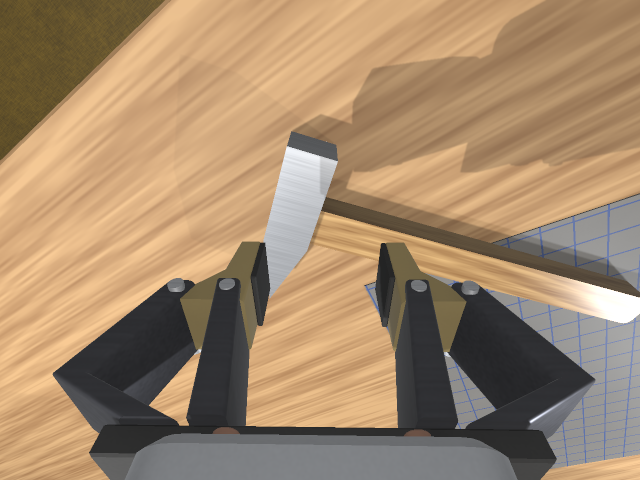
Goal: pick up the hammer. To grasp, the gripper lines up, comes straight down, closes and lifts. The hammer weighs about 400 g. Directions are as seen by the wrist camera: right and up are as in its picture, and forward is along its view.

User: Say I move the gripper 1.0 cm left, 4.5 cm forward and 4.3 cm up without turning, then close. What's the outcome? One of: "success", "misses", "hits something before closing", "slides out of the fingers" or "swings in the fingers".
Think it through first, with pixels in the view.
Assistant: Open fingertips: [263, 176] and [343, 176]
Their height above the table: 1.1 cm
Way in: clear.
The fingers overlap it by 1.3 cm from their tips.
Width at the pads: 3.1 cm
Once gripped, the pads press on it head-on.
Weight: about 400 g
Center of mass: [322, 218], 2.7 cm horizontally from the middle of where it's gripped
The pads can hold that.
Answer: success

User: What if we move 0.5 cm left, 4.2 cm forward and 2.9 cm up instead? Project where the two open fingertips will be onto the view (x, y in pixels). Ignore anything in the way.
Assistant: [270, 203] and [352, 204]

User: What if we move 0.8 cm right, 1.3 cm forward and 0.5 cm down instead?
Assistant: [292, 276] and [392, 277]

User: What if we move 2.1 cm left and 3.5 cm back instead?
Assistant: [173, 276] and [324, 277]

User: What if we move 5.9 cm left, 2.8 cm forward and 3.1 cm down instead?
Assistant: [151, 327] and [240, 328]
